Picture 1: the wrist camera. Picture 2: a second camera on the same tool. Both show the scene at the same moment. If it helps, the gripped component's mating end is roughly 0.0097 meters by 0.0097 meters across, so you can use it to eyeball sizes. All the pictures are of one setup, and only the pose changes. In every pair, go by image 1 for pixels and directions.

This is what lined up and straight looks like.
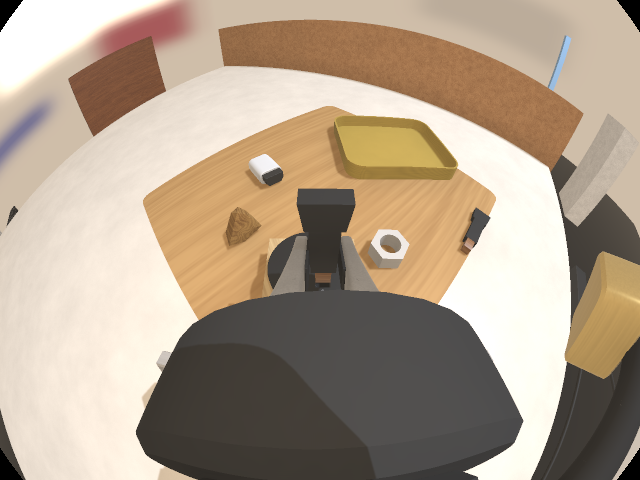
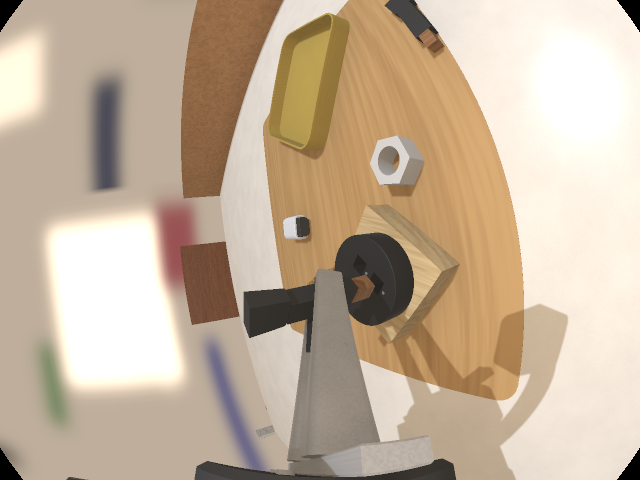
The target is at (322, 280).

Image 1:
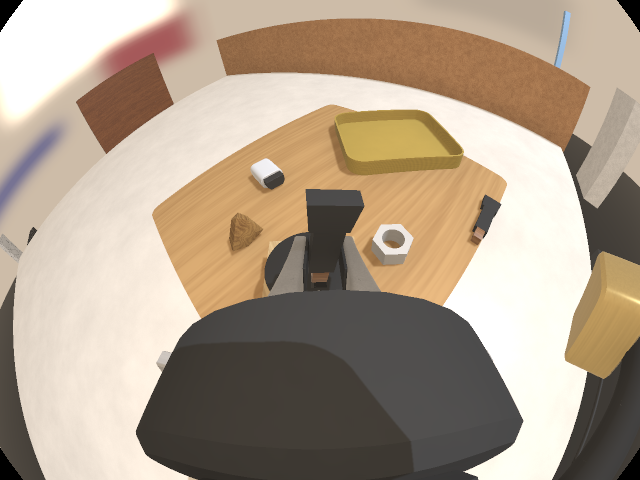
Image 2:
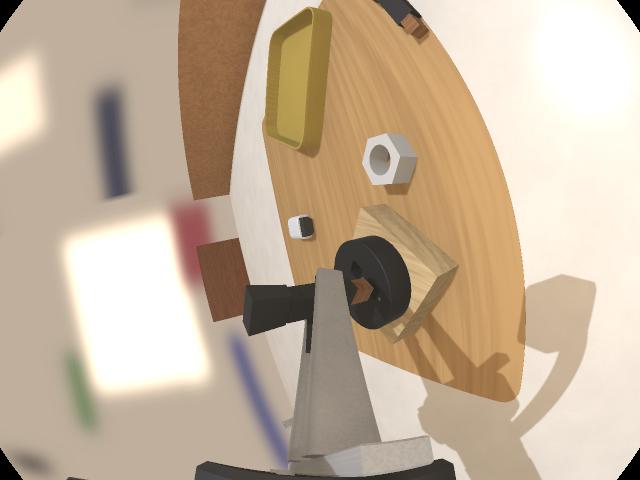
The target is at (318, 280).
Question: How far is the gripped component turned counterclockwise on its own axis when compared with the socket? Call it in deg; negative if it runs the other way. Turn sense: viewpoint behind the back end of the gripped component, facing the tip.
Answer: 5

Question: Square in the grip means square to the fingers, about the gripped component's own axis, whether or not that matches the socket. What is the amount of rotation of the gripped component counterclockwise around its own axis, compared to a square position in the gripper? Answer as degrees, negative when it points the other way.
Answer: 5

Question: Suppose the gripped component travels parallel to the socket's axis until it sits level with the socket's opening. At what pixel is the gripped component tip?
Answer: (319, 278)

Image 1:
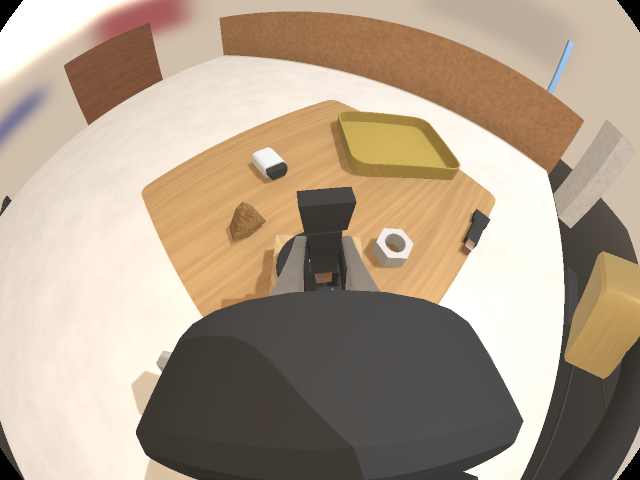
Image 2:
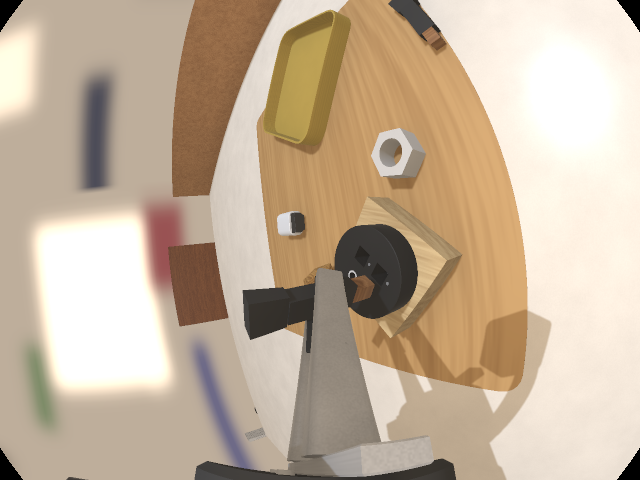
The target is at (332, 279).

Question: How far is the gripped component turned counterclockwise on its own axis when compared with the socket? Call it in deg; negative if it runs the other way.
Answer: 8

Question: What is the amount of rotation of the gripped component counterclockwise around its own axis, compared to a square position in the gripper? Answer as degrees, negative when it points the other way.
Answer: 8

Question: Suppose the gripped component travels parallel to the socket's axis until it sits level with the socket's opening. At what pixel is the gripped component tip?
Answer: (322, 280)

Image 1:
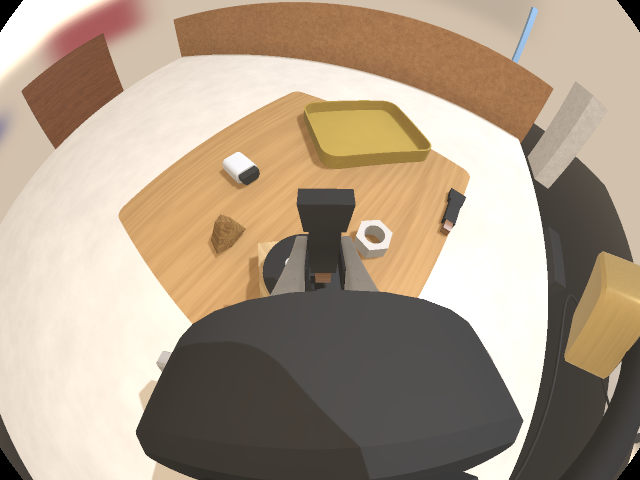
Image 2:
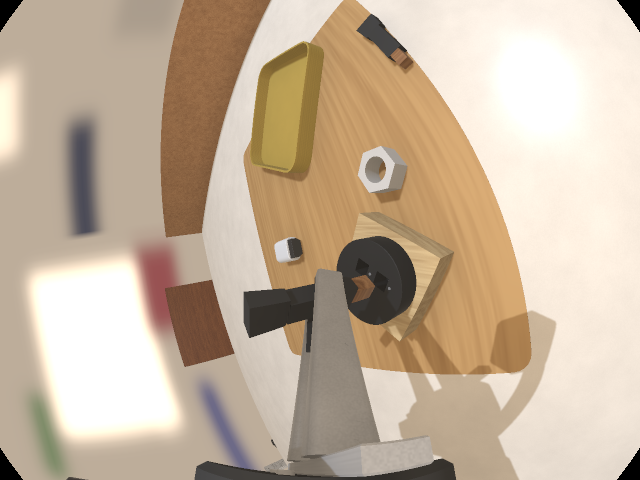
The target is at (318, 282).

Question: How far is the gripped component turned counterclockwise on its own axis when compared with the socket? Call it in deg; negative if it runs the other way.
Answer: -9

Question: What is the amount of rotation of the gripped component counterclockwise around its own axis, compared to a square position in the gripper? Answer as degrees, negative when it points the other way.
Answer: 0

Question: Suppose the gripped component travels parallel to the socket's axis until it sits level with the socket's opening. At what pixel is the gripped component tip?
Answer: (321, 283)

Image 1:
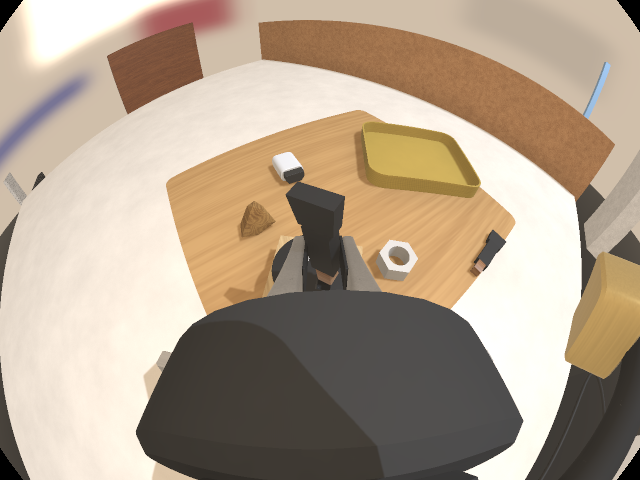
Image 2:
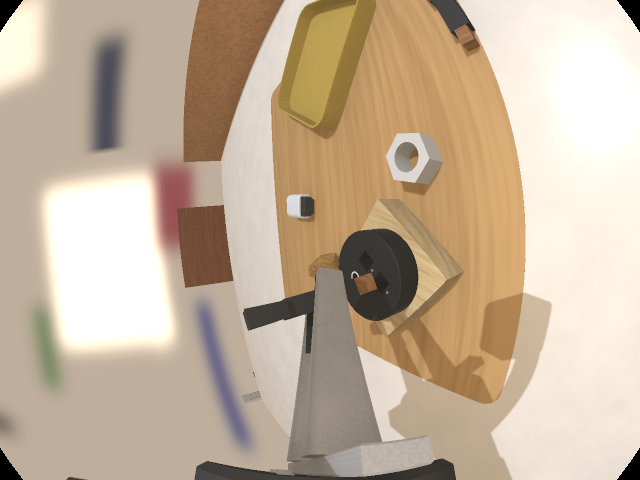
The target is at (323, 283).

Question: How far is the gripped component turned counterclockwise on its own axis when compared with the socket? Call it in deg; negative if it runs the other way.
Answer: -22

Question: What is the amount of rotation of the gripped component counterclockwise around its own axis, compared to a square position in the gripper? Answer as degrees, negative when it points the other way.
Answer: -31

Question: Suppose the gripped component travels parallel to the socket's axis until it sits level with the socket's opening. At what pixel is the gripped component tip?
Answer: (327, 283)
